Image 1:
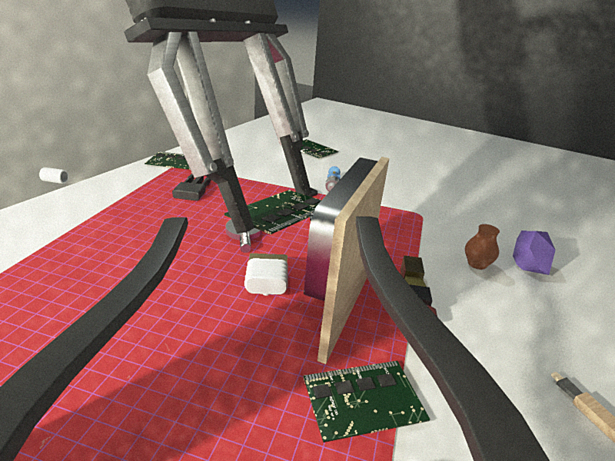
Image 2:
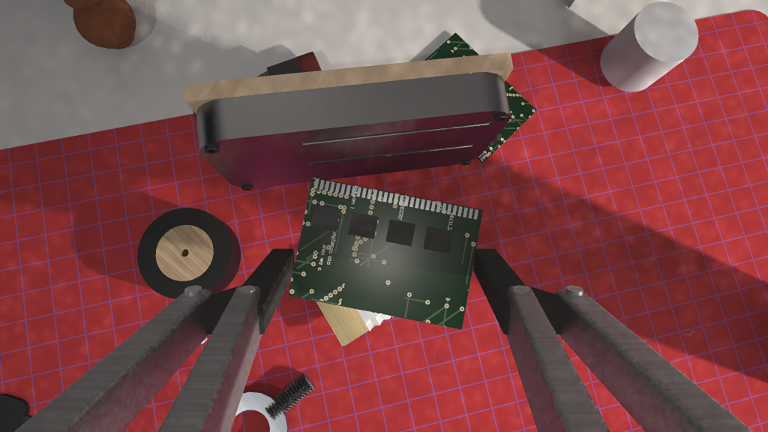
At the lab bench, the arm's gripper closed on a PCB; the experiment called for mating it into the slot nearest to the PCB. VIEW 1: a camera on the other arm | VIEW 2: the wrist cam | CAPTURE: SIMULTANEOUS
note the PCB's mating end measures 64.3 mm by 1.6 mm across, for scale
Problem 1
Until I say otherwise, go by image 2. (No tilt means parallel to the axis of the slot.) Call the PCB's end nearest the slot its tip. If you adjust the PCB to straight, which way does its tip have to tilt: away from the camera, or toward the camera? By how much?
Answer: Away from the camera, 4.1 degrees
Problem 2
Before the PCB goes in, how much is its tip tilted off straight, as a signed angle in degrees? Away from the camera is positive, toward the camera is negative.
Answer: -4.1°
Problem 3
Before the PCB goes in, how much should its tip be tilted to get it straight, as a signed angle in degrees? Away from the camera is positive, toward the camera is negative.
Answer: +4.1°
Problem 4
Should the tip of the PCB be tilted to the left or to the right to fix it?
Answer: The tip should be tilted to the left.
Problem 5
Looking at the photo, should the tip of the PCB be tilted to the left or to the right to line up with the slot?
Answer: To the left.
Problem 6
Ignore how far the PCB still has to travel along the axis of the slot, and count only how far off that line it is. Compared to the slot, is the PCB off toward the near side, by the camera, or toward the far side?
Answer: Toward the near side, 7.5 mm.
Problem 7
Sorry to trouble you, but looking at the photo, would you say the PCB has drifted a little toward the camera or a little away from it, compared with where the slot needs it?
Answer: toward
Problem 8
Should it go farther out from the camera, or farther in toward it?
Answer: Farther out from the camera, 7.5 mm.
